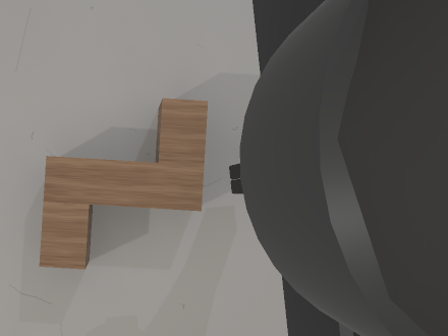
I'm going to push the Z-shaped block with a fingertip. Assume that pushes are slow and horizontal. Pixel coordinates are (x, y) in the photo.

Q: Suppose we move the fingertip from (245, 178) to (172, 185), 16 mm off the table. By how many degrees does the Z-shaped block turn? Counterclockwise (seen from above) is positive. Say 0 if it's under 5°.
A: 0
